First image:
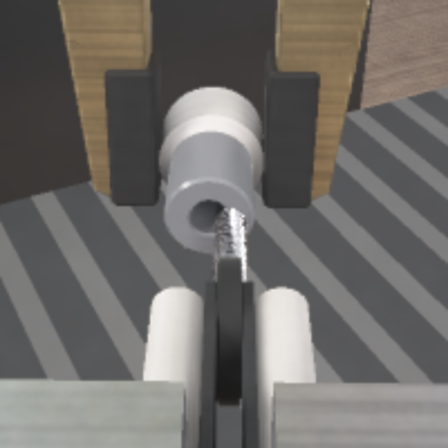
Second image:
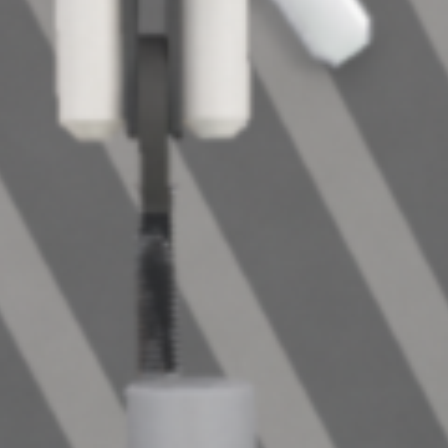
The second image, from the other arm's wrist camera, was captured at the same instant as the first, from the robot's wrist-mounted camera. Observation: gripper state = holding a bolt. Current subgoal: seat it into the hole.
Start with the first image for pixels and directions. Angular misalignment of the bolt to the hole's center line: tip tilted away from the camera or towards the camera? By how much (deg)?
Away, 1°
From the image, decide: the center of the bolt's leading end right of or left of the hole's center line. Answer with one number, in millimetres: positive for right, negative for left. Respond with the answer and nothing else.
+2.6
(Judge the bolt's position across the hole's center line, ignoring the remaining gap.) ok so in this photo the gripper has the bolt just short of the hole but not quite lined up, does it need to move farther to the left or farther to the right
farther to the left
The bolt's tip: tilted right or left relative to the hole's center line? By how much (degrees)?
0°
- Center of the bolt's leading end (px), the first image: [230, 222]
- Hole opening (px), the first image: [209, 218]
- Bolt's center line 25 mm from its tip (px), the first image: [229, 357]
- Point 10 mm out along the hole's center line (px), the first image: [207, 266]
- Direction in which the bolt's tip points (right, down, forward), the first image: [0.04, -0.59, 0.81]
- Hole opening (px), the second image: [190, 383]
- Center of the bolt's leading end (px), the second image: [159, 374]
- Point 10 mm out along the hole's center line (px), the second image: [187, 266]
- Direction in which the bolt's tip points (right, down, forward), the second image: [0.01, 0.99, 0.12]
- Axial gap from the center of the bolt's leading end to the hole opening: 0.8 mm
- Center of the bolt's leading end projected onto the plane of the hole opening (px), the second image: [159, 384]
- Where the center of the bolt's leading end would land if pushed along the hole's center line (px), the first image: [230, 218]
